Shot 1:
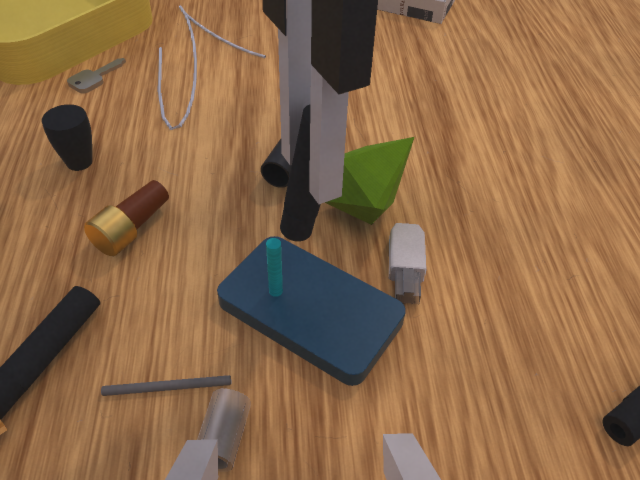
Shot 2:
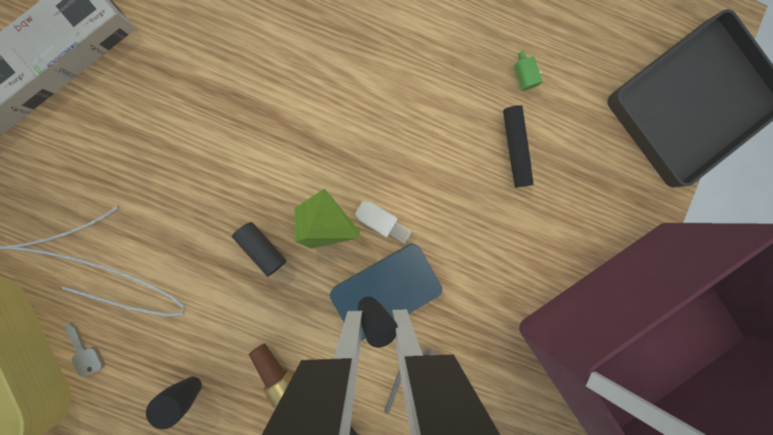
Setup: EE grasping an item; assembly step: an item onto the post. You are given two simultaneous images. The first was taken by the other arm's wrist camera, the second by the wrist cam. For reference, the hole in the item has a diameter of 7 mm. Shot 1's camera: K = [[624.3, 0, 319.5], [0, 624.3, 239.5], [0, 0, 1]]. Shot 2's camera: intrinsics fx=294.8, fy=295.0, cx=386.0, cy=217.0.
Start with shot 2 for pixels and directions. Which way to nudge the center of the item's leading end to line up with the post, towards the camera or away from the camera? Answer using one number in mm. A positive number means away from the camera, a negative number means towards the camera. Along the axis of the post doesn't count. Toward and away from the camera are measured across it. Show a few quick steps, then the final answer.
Shot 2: leading end at [368, 307], post at [371, 324]
Shot 1: leading end at [296, 229], post at [273, 243]
Let g be the gap along the axis, d the offset away from shot 2's camera, and s the offset to the right in shot 2
s ≈ -3.0 mm
In shot 2 it looks -10.5 mm out along the axis: 0.33 g + 0.94 d + 0.02 s = -10.5
In shot 1 it looks 5.8 mm out along the axis: 0.67 g - 0.23 d - 0.71 s = 5.8
Solving: g = 1.5 mm, d = -11.6 mm
=> +11.6
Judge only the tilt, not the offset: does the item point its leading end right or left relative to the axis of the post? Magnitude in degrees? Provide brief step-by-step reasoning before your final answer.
Leading end at [368, 307]
50 mm back along its center line: [378, 325]
If it were straight, that would be at [365, 337]
The difference has a component of 11.7 px right
At about 2.03 px/mm, that's 11.7 / 2.03 = 5.8 mm
Its tail end leans asin(5.8 / 50) = 7° that way, so its leading end points left
=> Left, 7 deg
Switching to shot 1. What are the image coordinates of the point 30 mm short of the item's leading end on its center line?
[307, 181]
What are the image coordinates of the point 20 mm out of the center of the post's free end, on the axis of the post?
[271, 210]
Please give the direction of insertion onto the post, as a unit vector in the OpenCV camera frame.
[-0.02, 0.67, 0.74]
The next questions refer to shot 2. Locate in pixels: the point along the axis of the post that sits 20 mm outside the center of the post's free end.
[371, 335]
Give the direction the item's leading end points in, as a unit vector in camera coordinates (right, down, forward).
[-0.16, 0.12, 0.98]
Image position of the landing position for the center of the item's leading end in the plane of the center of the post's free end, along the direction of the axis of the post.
[368, 306]
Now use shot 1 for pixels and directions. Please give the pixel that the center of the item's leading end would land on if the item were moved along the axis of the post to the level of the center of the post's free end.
[296, 231]
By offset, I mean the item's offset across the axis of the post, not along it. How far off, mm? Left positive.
-9.9 mm
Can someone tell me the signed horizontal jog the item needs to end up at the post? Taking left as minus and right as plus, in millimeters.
-9.9 mm
